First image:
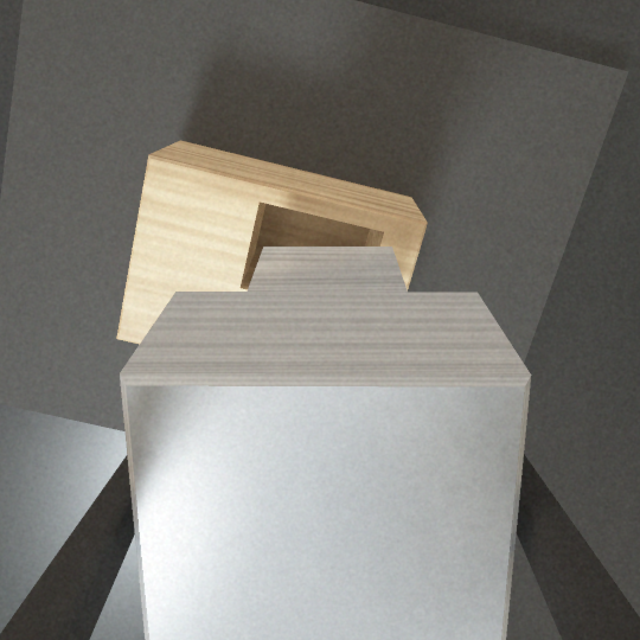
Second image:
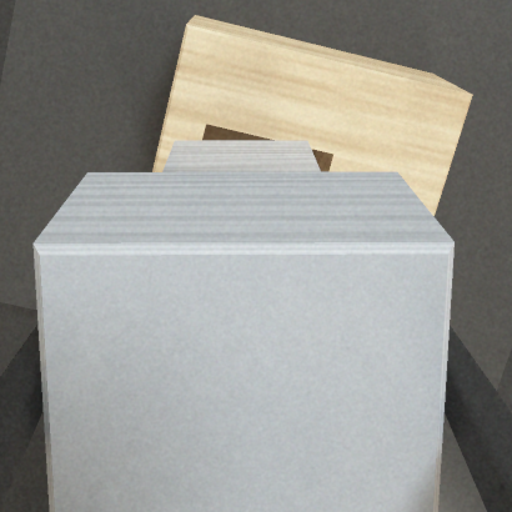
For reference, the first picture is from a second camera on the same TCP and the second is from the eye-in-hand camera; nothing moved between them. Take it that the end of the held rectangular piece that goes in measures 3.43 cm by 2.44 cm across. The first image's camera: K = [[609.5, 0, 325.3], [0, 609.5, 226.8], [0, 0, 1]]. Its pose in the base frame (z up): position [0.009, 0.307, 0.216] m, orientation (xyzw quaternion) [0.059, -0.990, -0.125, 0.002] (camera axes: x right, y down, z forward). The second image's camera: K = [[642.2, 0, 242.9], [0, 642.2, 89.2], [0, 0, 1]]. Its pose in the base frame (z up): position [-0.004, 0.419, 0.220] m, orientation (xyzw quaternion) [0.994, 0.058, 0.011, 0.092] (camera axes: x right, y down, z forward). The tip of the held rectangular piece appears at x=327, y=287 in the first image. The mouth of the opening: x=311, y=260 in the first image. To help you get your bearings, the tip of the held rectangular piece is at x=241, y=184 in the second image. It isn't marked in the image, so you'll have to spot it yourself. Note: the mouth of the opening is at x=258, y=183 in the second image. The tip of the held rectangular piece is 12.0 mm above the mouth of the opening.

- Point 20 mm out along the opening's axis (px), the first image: x=308, y=283
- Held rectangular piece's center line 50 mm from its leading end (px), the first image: x=326, y=377
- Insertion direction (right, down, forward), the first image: [0.01, -0.25, 0.97]
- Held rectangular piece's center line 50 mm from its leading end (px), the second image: x=242, y=269
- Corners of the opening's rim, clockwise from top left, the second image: x=206, y=123, x=333, y=154, x=309, y=241, x=184, y=213
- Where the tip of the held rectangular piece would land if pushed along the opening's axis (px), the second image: x=240, y=170
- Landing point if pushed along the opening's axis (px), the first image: x=328, y=273
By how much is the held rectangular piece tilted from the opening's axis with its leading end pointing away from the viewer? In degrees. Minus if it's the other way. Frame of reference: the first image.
-0.5
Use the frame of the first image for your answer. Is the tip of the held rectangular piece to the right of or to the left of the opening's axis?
Right
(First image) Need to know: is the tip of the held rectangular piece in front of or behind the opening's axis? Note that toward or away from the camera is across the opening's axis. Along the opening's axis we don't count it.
Behind
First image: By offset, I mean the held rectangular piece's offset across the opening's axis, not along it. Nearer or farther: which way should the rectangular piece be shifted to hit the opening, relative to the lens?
Nearer
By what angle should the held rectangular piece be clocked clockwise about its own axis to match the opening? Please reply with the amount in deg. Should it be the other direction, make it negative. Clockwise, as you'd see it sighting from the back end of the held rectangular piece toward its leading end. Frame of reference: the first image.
13.9
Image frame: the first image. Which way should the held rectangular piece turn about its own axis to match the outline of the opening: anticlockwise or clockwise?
Clockwise
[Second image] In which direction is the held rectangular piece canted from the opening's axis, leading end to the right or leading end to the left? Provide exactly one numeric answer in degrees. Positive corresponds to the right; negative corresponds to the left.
0.2
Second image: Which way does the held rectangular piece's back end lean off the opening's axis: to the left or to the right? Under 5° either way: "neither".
neither
